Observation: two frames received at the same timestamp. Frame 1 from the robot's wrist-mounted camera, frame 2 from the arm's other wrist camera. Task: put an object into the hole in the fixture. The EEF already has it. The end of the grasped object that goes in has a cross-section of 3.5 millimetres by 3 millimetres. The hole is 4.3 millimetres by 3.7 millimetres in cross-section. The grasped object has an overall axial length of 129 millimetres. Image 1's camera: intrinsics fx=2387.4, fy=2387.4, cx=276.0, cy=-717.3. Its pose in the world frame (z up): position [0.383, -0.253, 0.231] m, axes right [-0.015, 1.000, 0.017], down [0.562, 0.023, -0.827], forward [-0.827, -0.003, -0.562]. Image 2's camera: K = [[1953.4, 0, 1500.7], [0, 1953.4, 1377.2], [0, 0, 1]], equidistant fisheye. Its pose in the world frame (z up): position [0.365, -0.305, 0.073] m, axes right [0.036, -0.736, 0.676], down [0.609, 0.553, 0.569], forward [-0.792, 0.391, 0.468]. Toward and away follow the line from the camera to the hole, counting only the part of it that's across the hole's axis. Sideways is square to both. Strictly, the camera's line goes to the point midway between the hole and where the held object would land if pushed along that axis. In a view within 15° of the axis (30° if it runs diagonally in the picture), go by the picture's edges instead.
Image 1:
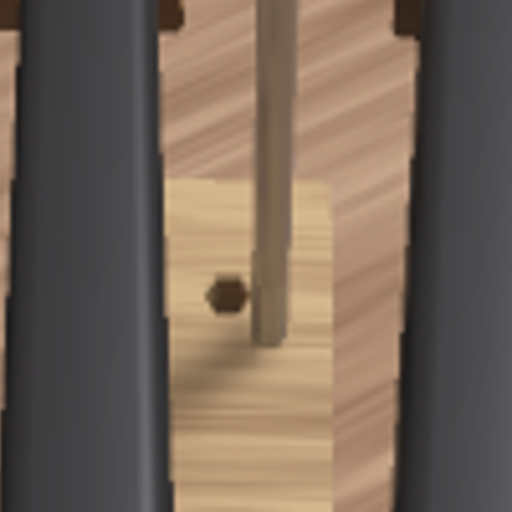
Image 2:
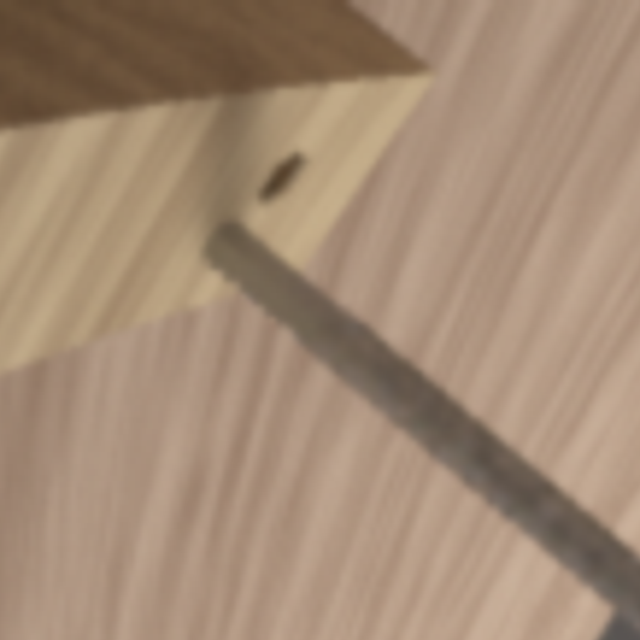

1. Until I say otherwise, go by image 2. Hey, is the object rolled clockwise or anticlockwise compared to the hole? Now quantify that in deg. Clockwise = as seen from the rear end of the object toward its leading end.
Unclear from this view: somewhere between 27 deg clockwise and 9 deg anticlockwise. I'd look again from closer, or from another side.

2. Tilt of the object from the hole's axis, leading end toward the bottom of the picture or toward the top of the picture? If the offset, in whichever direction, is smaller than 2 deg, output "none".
none

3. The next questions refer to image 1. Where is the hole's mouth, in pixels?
[227, 295]

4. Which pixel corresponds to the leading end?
[269, 334]

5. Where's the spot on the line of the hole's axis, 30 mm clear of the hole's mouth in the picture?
[229, 96]

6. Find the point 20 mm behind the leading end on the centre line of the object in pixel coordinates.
[272, 205]

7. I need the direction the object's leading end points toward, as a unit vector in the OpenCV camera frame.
[-0.02, 0.83, 0.56]

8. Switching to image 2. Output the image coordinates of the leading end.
[218, 239]

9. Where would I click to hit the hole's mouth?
[283, 178]

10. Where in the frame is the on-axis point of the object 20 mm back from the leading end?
[435, 421]

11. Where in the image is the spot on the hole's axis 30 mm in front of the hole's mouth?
[610, 452]

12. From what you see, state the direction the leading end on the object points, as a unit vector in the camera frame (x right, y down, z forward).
[-0.68, -0.57, -0.47]

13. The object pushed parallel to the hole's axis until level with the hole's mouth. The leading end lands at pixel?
[217, 238]

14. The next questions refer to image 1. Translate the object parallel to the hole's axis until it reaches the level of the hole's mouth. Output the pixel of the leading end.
[269, 335]
